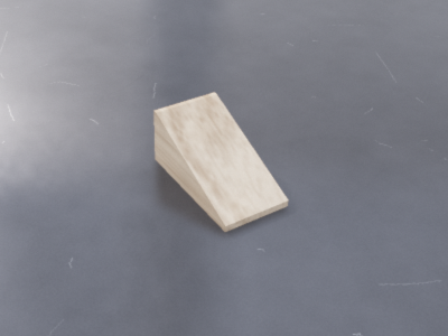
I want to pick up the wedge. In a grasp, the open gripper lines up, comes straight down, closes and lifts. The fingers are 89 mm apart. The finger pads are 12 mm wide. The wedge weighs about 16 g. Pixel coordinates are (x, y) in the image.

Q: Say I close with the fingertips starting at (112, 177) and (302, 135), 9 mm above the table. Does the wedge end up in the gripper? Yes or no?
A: Yes
